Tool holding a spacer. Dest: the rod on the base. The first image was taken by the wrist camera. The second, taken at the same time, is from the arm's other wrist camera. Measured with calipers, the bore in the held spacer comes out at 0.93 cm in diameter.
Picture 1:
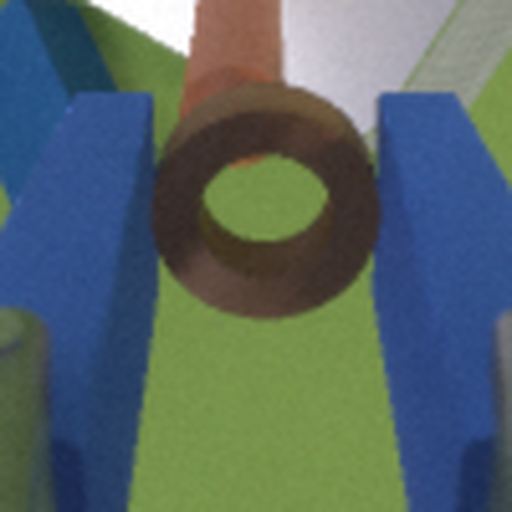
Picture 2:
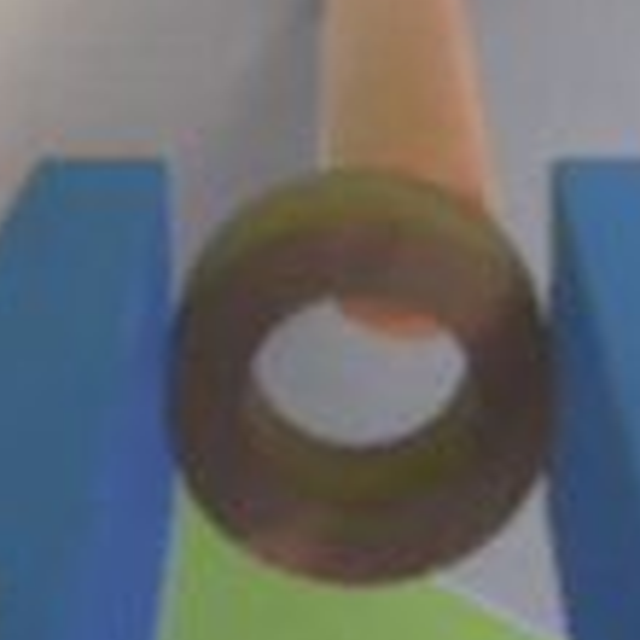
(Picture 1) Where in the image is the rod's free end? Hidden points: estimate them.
(233, 125)
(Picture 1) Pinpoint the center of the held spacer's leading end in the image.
(265, 183)
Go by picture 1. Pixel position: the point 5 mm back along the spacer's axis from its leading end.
(265, 210)
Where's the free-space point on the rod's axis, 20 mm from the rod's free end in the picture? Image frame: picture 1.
(228, 227)
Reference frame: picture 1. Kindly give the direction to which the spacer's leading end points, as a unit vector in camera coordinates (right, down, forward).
[0.00, -0.19, 0.98]
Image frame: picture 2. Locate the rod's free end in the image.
(411, 268)
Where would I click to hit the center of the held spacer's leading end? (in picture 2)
(359, 342)
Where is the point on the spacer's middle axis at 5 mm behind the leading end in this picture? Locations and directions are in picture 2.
(360, 391)
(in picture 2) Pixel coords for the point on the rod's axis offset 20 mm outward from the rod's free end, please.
(425, 458)
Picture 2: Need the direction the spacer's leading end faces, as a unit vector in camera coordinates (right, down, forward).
[0.00, -0.19, 0.98]
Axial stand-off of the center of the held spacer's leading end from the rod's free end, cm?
1.04 cm
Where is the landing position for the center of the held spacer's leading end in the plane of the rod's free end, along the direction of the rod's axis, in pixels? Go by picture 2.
(357, 253)
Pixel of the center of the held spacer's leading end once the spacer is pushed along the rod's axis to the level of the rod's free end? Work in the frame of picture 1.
(264, 133)
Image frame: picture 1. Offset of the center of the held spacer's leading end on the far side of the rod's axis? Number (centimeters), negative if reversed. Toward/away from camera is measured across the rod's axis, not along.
0.07
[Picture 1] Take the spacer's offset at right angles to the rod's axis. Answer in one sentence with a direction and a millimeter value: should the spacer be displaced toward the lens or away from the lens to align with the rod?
It should be displaced 0.7 mm toward the lens.
